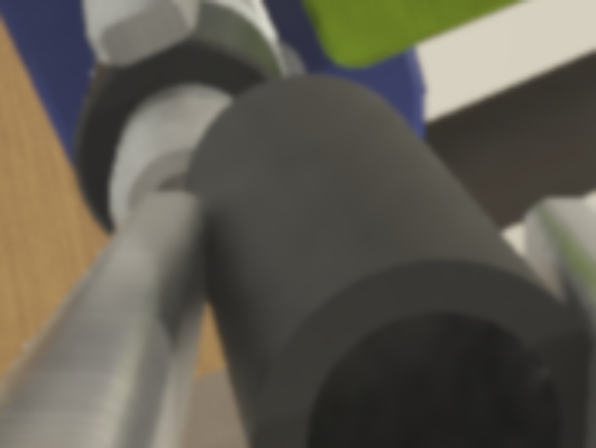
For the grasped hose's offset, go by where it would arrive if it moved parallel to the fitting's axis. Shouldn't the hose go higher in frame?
No
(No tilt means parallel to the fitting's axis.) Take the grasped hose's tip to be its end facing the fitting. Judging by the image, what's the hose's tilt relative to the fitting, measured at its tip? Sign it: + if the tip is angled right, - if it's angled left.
-4.1°
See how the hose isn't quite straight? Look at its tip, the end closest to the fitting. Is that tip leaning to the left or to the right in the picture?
Left
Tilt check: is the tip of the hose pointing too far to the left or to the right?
left
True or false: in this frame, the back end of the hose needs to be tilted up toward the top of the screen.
True
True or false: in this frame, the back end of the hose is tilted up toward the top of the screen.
False
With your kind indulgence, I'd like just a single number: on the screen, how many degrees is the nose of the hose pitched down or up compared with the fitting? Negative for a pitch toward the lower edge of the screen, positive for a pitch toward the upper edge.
+3.0°
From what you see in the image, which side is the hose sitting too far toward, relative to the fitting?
The right
